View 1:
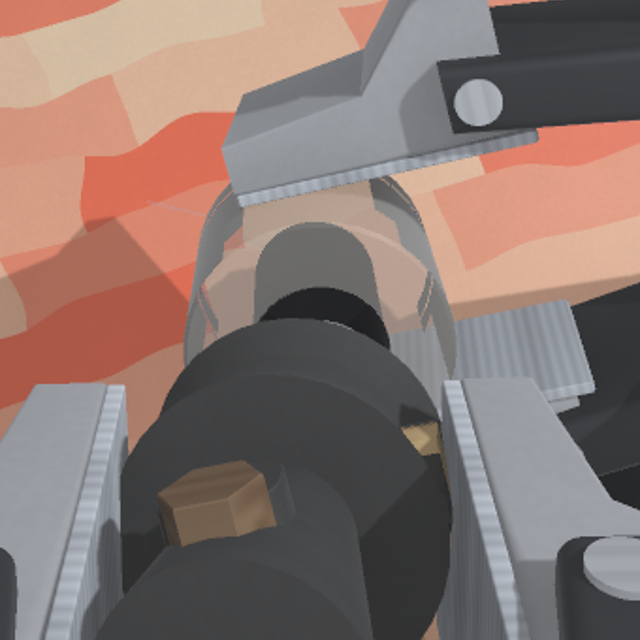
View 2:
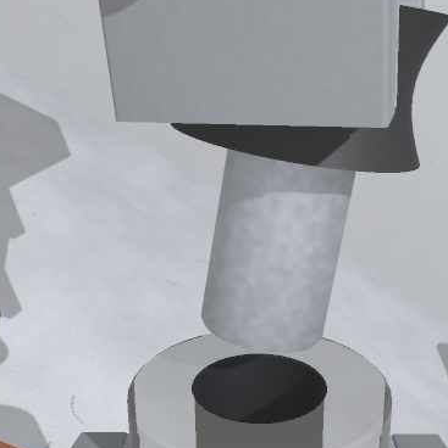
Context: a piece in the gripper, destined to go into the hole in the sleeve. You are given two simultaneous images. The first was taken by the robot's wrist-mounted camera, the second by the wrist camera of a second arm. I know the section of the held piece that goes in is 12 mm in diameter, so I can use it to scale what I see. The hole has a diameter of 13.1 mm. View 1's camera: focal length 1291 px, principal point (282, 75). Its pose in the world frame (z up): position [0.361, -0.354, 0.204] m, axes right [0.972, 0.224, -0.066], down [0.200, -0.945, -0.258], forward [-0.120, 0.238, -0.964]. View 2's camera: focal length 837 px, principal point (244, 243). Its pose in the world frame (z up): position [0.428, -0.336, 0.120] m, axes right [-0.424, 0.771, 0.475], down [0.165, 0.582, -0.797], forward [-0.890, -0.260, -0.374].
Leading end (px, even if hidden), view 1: (322, 383)
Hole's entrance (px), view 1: (320, 352)
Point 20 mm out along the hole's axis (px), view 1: (328, 462)
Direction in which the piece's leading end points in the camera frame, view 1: [0.12, -0.10, 0.99]
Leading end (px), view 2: (261, 328)
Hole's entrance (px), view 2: (259, 386)
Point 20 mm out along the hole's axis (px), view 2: (259, 196)
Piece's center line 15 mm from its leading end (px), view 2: (288, 179)
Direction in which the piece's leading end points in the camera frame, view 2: [-0.16, 0.95, 0.27]
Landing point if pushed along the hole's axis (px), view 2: (260, 386)
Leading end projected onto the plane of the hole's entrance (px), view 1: (319, 351)
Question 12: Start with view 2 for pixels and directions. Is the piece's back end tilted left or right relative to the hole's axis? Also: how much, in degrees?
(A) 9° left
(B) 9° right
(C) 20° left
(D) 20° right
B
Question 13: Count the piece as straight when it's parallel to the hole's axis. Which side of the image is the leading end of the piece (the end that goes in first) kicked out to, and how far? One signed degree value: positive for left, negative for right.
9°
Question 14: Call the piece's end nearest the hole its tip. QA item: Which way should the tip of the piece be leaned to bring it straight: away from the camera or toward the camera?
The tip should be leaned 5° away from the camera.
